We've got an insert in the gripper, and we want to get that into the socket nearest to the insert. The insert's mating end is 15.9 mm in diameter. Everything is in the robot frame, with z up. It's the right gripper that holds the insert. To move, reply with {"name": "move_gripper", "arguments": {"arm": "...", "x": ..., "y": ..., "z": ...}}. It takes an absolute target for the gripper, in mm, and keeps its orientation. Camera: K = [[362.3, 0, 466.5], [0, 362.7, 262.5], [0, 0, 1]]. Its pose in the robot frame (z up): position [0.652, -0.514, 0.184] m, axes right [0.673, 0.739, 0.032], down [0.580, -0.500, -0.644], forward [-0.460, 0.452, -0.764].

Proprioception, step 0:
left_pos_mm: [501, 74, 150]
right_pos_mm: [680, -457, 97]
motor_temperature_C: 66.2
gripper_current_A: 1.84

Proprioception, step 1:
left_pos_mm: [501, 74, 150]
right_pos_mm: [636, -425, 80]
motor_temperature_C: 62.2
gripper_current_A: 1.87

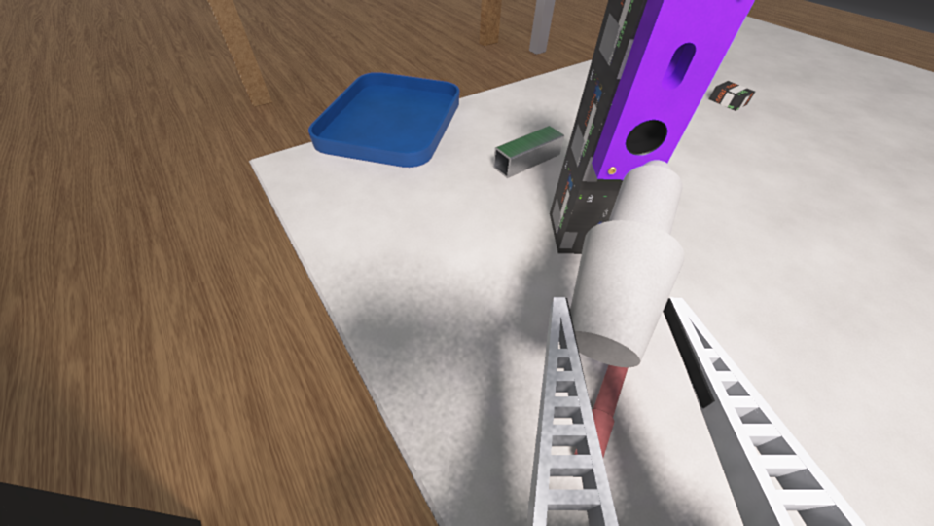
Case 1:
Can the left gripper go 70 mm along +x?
{"name": "move_gripper", "arguments": {"arm": "left", "x": 571, "y": 74, "z": 150}}
